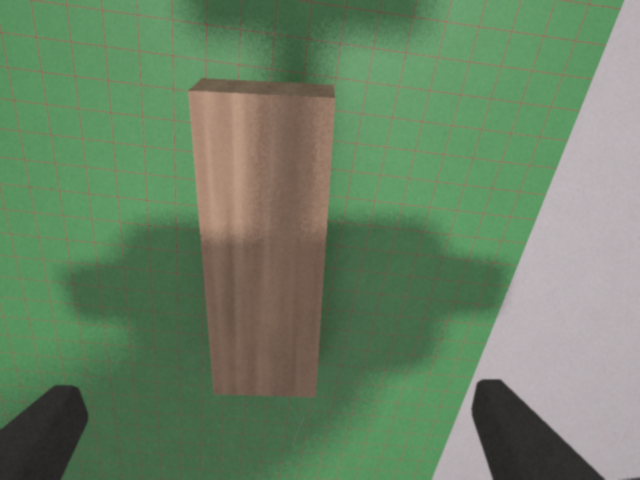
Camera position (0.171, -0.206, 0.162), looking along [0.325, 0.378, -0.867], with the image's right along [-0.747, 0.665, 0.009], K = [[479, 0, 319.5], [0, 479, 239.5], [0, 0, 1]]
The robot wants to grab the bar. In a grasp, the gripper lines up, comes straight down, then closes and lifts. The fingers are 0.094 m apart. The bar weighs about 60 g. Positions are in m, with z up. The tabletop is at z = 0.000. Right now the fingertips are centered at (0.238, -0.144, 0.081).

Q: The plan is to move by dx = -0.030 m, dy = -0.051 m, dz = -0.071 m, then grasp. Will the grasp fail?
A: No.

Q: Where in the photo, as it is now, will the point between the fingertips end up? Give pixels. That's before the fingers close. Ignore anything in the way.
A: (249, 85)

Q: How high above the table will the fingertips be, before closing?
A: 0.010 m

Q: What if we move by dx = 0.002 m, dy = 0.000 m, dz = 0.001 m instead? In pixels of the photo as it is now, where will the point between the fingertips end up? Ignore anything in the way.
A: (272, 405)

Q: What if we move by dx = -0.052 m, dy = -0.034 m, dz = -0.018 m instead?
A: (351, 132)

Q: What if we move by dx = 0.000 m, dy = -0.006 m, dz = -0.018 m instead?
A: (268, 335)

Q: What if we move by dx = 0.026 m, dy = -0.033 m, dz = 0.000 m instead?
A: (100, 378)
